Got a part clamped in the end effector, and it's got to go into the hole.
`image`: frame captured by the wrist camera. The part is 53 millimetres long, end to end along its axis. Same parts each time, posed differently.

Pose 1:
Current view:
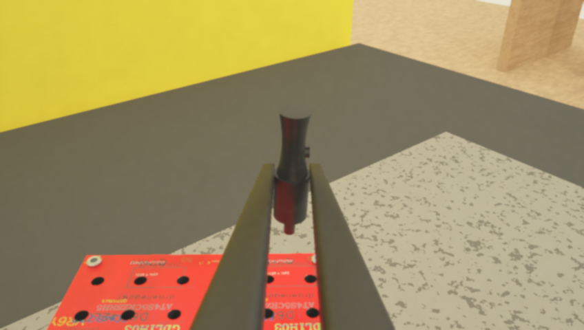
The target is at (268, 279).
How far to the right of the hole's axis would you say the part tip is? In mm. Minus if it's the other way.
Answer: 9.1
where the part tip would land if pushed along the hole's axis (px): (289, 278)
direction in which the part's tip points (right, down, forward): [-0.04, 0.85, 0.53]

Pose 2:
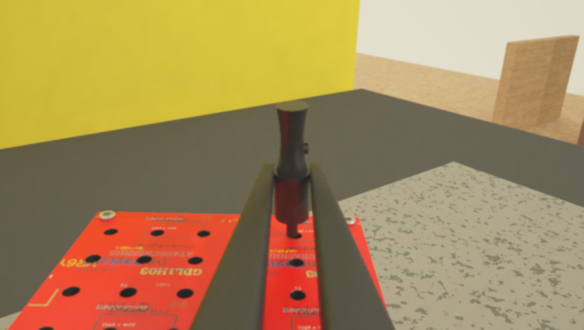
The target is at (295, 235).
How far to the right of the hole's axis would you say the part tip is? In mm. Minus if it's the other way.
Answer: -1.3
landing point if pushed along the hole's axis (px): (291, 235)
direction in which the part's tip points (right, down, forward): [0.00, 0.90, 0.43]

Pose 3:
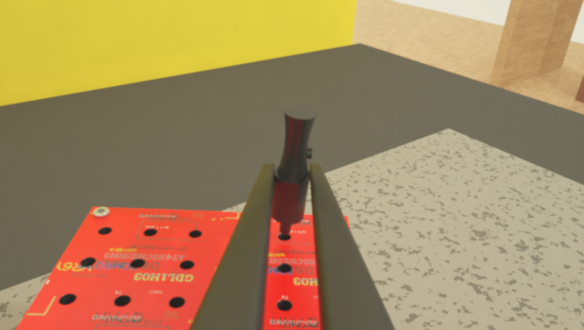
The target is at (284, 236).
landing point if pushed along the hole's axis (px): (284, 238)
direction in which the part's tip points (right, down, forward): [-0.11, 0.84, 0.53]

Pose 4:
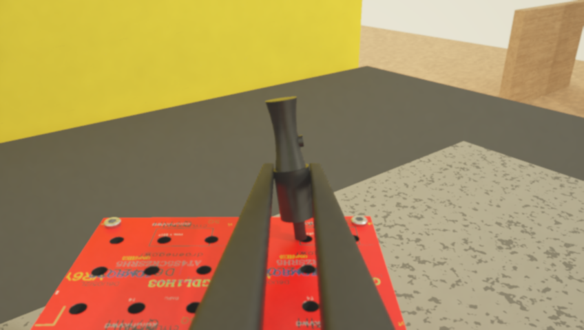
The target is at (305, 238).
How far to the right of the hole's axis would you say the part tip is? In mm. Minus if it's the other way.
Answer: -1.8
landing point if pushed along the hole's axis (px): (300, 239)
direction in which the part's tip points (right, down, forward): [0.14, 0.97, 0.22]

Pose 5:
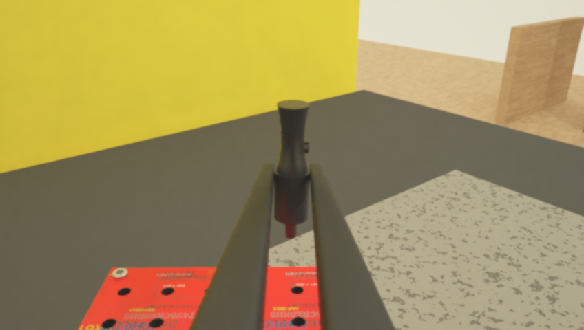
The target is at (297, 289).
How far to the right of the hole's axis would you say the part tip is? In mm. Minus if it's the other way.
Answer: -2.6
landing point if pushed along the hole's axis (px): (291, 292)
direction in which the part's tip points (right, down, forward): [-0.02, 0.92, 0.39]

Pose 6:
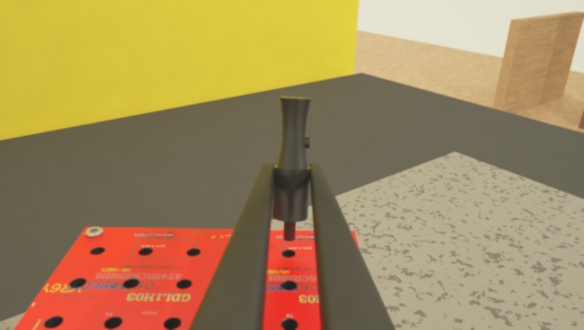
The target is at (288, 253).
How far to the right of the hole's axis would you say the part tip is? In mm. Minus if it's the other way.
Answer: 0.1
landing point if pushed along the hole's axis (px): (288, 250)
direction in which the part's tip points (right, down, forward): [-0.04, 0.98, 0.18]
